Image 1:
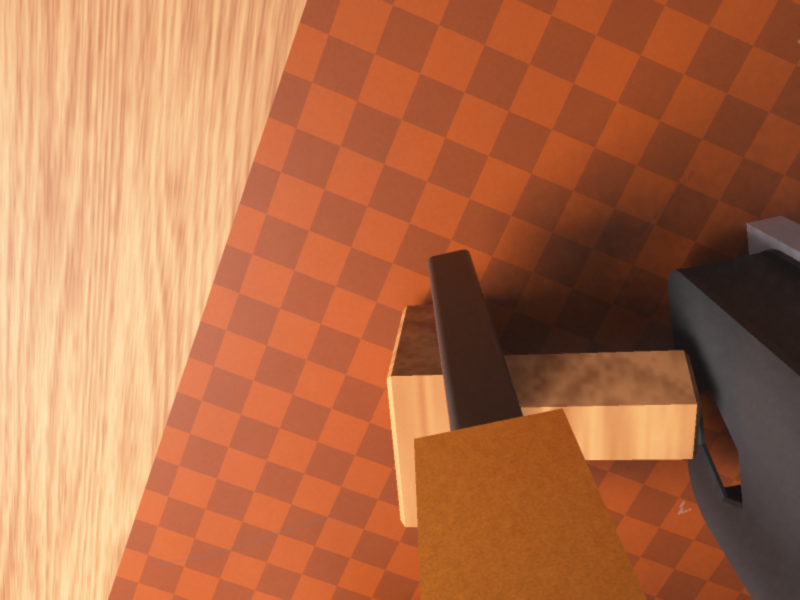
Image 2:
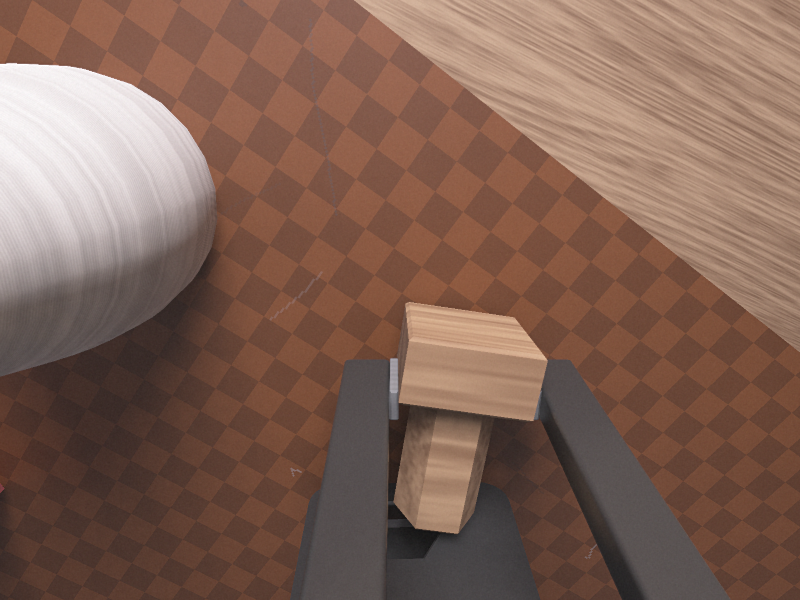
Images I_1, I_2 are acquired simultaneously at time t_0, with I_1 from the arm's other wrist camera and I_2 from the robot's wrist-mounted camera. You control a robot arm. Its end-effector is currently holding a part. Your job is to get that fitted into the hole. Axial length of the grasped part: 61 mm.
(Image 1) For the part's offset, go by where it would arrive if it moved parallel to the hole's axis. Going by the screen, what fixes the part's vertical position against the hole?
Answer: Bring it lower
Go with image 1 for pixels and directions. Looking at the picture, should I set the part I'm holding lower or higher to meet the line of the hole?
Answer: lower
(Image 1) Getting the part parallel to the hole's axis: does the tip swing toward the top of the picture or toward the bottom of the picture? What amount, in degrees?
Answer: up, 10 deg
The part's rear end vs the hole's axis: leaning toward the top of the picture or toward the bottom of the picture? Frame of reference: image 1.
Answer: up
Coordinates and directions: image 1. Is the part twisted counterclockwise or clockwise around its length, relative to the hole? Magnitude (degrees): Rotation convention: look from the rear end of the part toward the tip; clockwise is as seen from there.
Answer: clockwise, 1 deg
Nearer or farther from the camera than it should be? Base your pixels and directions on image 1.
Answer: nearer
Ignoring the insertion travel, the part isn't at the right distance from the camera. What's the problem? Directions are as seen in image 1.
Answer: It's too close to the camera.
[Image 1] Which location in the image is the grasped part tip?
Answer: (685, 403)
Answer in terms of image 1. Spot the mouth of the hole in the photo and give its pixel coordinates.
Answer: (715, 447)
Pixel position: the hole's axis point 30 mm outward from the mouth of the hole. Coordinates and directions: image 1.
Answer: (576, 473)
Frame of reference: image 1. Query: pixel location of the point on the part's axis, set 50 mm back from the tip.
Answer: (451, 408)
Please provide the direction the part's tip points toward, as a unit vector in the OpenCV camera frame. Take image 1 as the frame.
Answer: [0.99, -0.04, -0.13]
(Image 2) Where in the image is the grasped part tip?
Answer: (433, 510)
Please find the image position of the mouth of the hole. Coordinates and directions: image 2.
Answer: (399, 528)
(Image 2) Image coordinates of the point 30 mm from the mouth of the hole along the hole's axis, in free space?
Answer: (399, 446)
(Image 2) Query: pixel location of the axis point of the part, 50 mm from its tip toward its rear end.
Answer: (462, 362)
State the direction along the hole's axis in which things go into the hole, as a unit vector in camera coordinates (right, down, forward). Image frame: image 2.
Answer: [0.00, 0.94, 0.34]
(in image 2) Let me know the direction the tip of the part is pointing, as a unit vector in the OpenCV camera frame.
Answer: [-0.15, 0.96, 0.25]
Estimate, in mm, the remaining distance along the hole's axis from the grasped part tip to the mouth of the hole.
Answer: 5 mm
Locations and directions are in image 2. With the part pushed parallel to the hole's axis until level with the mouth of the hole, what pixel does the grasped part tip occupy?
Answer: (432, 522)
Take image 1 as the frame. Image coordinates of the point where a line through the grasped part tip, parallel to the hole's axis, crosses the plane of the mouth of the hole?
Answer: (707, 399)
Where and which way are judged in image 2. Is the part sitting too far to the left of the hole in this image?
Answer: No
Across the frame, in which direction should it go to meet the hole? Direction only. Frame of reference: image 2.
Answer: left
